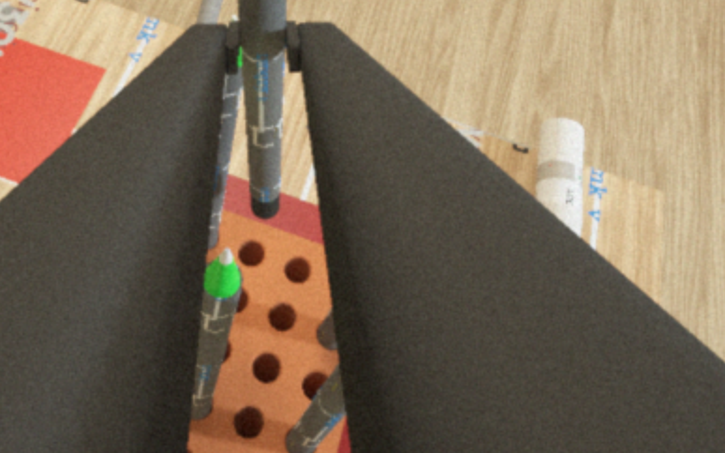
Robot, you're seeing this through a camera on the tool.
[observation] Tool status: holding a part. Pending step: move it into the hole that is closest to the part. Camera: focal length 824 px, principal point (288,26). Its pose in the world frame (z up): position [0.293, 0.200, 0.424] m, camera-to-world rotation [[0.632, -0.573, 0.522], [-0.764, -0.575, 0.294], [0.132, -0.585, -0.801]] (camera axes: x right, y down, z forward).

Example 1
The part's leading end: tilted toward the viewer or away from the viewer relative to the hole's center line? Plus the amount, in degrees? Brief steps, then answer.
Leading end at (265,206)
50 mm back along its center line: (264,130)
If it were straight, that would be at (291,109)
The difference has a component of 26.0 px toward the viewer
At about 4.17 px/mm, that's 26.0 / 4.17 = 6.2 mm
Its rear end leans asin(6.2 / 50) = 7° that way, so its leading end points away from the viewer
Answer: Away, 7 degrees
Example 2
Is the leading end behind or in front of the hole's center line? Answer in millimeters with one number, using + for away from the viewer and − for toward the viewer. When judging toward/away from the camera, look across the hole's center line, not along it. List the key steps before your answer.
Leading end at (265,206), hole at (251,253)
Gap along the axis ≈ 43.3 mm
Pushed straight in, it lands at (249,265)
Its miss has a component of 12.2 px toward the viewer
Scale that way ≈ 3.21 px/mm
Offset = 12.2 / 3.21 = 3.8 mm
Answer: -3.8
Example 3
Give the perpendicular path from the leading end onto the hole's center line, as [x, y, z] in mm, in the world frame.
[3.2, 2.2, 0.0]
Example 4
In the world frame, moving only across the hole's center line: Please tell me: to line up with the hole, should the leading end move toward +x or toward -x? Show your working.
Move to the right ≈ -0.5 mm, along [0.45, -0.89, 0.00]
Move away from the viewer ≈ 3.8 mm, along [0.89, 0.45, 0.00]
x: -0.5 × 0.45 + 3.8 × 0.89 = 3.2 mm
Answer: +x
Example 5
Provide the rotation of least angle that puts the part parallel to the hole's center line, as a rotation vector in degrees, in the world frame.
[1, 9, 0]
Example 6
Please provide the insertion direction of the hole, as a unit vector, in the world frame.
[0.00, 0.00, -1.00]
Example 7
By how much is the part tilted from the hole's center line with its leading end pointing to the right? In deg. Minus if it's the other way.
5
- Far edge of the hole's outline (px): (254,240)
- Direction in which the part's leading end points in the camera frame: [-0.02, 0.50, 0.86]
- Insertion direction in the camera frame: [-0.13, 0.58, 0.80]
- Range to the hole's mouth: 26.0 cm
